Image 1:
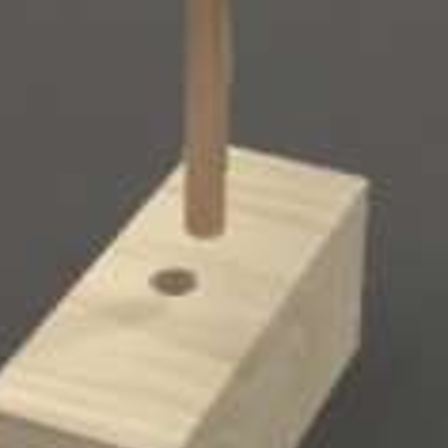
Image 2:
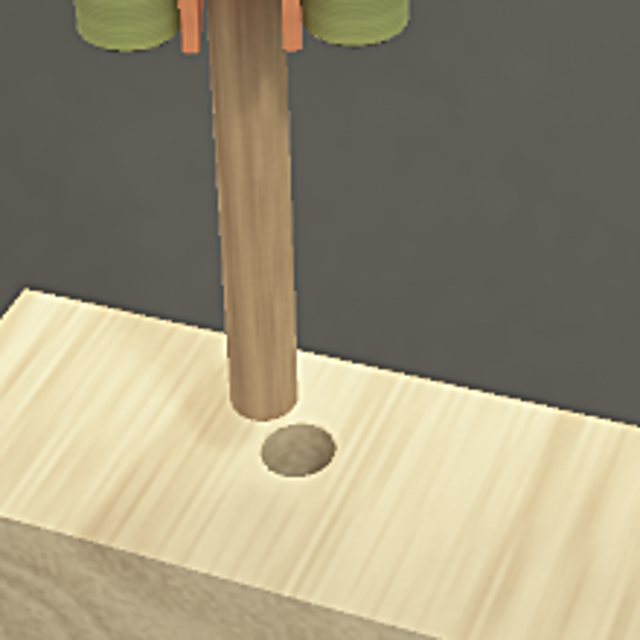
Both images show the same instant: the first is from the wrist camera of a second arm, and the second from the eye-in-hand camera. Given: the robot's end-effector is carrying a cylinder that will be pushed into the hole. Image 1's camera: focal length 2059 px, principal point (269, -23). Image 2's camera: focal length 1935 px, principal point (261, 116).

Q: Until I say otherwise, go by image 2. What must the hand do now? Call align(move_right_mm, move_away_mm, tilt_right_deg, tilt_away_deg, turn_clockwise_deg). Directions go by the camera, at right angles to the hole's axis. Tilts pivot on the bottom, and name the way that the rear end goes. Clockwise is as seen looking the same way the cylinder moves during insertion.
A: align(2.1, 3.7, -4, 0, 0)
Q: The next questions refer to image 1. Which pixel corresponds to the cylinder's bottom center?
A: (204, 231)
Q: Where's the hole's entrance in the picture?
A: (173, 281)
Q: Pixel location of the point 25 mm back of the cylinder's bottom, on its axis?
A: (207, 49)
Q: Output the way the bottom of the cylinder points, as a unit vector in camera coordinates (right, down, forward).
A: [-0.03, 0.92, 0.39]
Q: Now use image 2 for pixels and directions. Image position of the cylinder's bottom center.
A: (264, 403)
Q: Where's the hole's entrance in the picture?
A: (297, 448)
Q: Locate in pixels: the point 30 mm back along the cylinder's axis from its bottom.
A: (249, 74)
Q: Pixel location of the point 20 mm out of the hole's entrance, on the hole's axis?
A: (274, 254)
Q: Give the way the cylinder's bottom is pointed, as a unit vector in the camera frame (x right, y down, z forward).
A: [0.03, 0.82, 0.57]
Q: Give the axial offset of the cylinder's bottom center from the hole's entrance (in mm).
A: 8.7 mm
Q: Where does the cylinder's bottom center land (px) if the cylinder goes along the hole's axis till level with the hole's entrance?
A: (275, 484)
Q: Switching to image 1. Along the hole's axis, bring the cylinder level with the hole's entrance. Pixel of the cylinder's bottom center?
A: (203, 289)
